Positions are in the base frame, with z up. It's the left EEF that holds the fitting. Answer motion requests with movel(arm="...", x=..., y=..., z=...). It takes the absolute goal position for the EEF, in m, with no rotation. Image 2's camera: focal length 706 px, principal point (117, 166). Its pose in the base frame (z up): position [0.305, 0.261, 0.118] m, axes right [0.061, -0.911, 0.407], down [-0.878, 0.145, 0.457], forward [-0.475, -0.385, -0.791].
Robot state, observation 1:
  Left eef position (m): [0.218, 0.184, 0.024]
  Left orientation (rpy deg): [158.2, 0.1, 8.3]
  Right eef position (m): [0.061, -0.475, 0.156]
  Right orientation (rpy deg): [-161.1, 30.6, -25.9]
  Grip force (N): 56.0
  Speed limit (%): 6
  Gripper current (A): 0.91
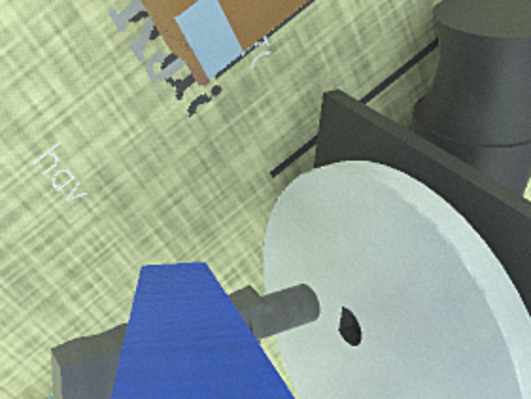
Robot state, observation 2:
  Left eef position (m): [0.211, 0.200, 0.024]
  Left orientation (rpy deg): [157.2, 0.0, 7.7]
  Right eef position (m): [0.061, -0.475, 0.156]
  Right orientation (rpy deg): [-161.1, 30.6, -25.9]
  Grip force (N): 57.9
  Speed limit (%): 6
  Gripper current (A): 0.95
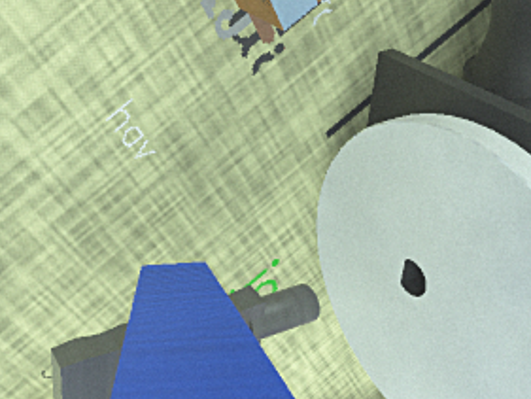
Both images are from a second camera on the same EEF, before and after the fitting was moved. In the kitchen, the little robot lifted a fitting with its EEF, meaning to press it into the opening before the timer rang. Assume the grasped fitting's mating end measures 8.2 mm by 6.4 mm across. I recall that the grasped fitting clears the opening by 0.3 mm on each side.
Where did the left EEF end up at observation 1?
[0.218, 0.184, 0.024]
